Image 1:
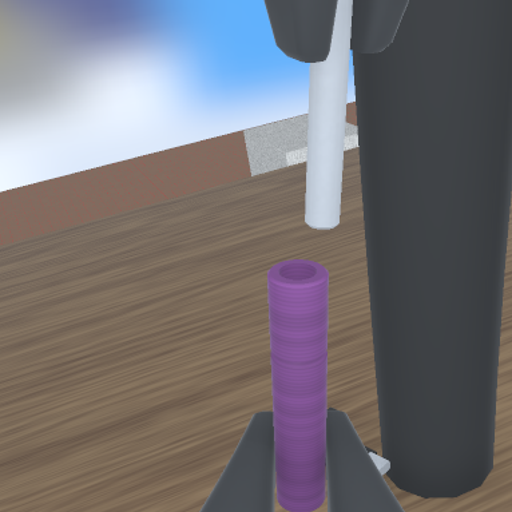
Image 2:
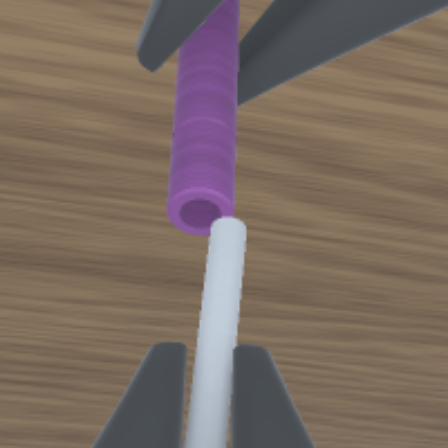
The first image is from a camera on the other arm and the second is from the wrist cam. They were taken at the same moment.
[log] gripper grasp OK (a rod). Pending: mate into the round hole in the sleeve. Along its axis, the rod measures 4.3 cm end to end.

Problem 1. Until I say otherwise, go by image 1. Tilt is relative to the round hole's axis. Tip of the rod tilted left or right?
Left
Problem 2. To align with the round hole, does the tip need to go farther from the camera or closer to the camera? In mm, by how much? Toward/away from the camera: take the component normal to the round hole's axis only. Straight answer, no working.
Farther, 10 mm
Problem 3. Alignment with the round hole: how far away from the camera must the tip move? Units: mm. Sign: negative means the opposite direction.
10
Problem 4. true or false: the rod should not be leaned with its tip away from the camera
false
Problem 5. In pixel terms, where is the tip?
[322, 224]
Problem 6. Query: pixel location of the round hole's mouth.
[297, 271]
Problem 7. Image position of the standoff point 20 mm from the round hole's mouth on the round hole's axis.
[295, 131]
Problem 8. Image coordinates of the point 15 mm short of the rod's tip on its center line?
[327, 97]
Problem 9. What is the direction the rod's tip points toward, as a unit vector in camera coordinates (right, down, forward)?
[-0.04, 0.83, 0.55]
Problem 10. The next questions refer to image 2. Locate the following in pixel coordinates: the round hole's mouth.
[200, 214]
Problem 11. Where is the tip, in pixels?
[229, 227]
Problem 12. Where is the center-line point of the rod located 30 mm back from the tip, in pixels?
[206, 437]
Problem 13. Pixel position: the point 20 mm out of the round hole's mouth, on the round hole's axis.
[194, 332]
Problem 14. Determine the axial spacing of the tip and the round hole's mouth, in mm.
11 mm
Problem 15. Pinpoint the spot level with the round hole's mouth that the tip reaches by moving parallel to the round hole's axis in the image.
[230, 162]
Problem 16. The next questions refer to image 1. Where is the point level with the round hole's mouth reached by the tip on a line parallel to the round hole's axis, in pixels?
[321, 303]
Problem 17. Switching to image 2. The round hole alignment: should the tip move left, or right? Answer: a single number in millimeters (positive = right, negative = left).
-4
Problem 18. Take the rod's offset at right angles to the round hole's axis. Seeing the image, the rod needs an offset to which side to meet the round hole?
The left
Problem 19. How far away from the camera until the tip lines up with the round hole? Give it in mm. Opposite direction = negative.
10
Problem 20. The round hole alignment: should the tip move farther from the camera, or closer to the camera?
Farther
